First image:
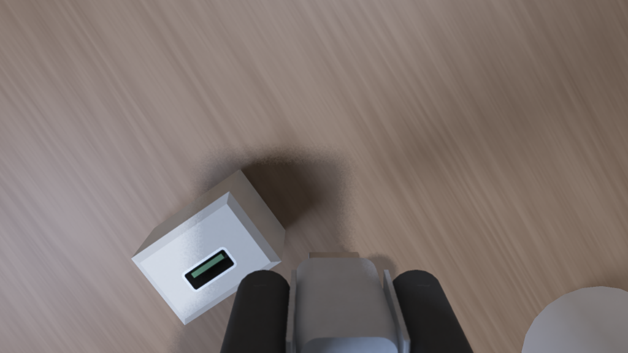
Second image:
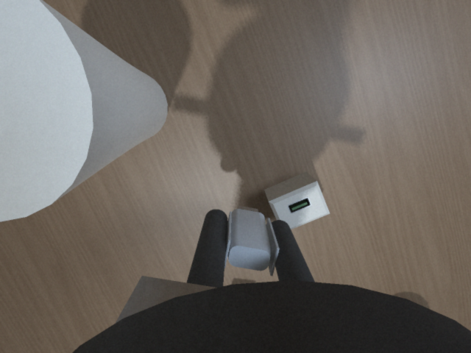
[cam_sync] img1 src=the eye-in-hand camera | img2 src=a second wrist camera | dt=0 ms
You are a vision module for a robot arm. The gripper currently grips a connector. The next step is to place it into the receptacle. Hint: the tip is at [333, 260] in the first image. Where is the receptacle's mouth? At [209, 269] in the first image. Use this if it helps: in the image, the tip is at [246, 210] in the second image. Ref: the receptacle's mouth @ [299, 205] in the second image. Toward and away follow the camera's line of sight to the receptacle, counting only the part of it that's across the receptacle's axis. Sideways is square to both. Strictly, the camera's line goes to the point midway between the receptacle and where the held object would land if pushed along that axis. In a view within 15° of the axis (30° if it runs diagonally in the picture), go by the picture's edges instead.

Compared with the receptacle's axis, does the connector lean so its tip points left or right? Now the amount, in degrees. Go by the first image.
Left, 1°
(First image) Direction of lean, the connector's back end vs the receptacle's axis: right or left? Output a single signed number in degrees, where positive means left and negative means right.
-1
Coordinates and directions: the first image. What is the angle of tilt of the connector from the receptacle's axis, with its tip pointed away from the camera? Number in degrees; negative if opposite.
+1
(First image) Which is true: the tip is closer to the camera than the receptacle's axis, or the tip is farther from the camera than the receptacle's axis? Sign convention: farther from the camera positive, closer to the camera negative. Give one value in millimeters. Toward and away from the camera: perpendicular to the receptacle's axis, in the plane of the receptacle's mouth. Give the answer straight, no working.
-11.1
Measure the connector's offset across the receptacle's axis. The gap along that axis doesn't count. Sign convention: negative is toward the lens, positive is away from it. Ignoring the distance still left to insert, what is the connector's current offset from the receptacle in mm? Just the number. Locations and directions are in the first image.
-11.1
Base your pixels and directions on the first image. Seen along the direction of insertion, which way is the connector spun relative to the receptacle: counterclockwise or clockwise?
It's spun clockwise.
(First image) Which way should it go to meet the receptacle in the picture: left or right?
Left
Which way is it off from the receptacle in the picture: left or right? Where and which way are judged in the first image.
Right
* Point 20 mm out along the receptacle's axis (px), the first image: [195, 302]
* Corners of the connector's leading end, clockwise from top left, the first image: [308, 251], [358, 251], [358, 269], [308, 269]
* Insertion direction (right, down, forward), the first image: [0.00, -0.24, 0.97]
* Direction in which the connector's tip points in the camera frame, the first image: [-0.02, -0.21, 0.98]
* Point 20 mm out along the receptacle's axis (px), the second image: [307, 218]
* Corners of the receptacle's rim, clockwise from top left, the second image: [287, 205], [307, 197], [310, 205], [291, 213]
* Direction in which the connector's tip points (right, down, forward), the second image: [0.02, -0.25, 0.97]
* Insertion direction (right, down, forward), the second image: [0.00, -0.24, 0.97]
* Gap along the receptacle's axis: 8.9 mm
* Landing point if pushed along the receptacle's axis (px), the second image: [246, 205]
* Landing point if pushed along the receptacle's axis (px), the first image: [332, 248]
